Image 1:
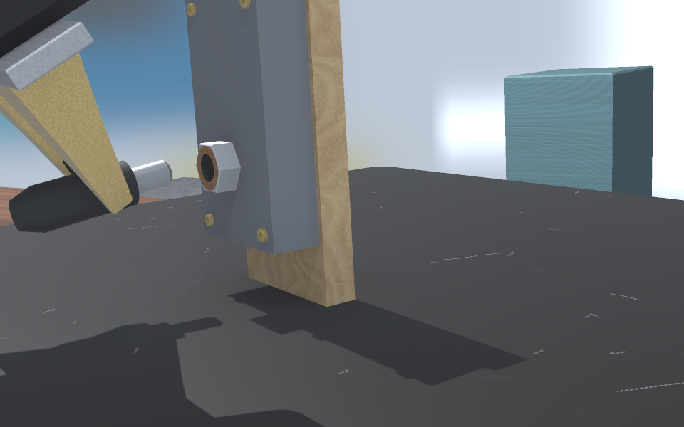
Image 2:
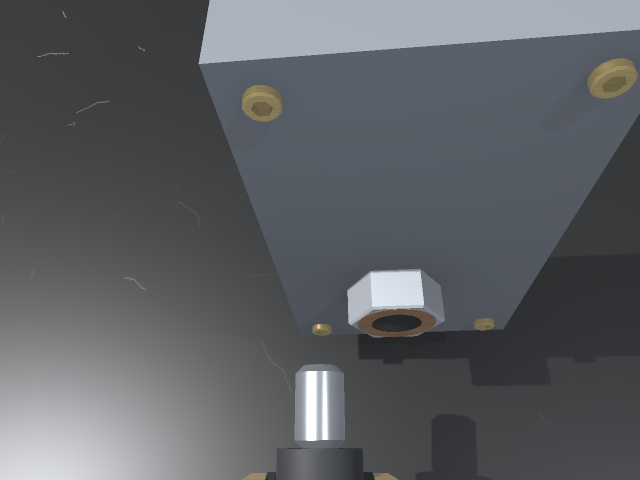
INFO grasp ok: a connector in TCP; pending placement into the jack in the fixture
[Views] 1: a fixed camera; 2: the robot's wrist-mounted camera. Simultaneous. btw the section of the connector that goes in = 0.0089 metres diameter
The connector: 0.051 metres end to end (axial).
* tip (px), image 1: (168, 171)
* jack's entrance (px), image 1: (207, 168)
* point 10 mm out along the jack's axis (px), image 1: (178, 171)
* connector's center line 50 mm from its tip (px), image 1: (17, 215)
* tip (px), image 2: (319, 366)
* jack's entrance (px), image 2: (396, 323)
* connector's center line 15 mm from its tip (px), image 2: (319, 454)
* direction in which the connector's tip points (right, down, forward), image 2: [0.00, -0.93, 0.37]
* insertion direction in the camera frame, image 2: [0.00, -0.87, 0.50]
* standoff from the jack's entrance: 7.3 mm
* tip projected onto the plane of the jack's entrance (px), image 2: (319, 328)
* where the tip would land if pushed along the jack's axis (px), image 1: (188, 168)
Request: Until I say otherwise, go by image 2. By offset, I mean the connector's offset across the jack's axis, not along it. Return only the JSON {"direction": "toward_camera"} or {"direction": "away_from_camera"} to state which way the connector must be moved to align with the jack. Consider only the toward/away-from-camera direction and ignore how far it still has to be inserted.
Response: {"direction": "toward_camera"}
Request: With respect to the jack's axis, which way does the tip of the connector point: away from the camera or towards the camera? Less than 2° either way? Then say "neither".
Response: towards
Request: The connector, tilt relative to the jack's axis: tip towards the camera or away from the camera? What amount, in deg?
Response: towards, 8°
